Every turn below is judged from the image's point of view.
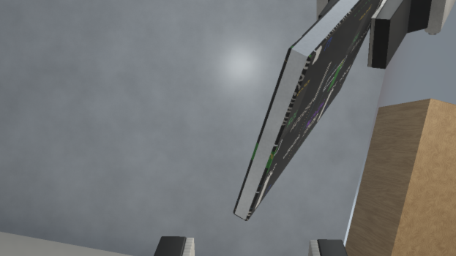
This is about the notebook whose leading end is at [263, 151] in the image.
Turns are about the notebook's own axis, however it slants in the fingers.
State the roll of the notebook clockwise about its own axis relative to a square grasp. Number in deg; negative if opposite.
21
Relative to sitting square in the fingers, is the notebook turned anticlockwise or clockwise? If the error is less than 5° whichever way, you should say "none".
clockwise
